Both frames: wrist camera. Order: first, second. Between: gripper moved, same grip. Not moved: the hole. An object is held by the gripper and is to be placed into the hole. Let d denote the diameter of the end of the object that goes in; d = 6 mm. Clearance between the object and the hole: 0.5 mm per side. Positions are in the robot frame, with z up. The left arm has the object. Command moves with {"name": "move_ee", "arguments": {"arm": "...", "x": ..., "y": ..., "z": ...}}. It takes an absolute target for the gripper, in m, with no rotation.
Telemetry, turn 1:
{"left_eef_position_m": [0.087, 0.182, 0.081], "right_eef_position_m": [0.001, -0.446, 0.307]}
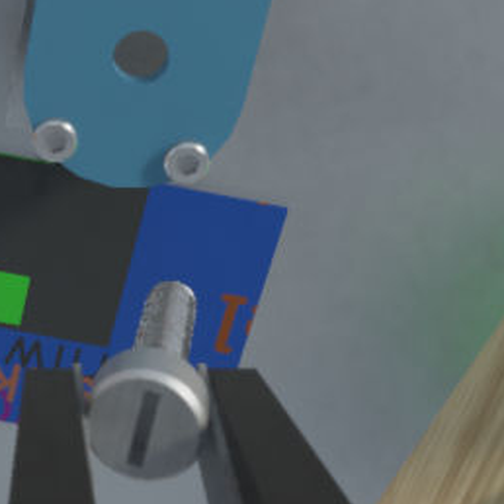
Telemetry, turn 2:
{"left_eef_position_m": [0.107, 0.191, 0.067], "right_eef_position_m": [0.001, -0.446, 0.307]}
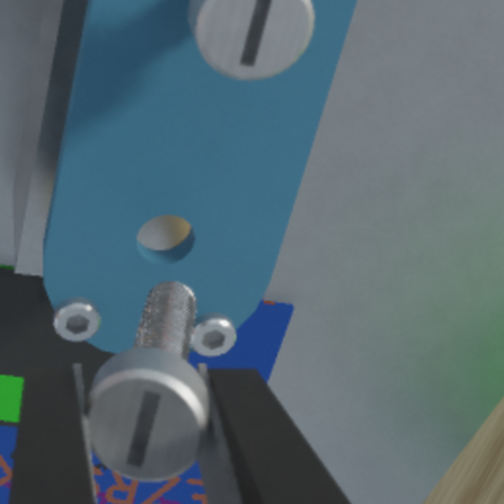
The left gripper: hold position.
{"name": "move_ee", "arguments": {"arm": "left", "x": 0.107, "y": 0.191, "z": 0.067}}
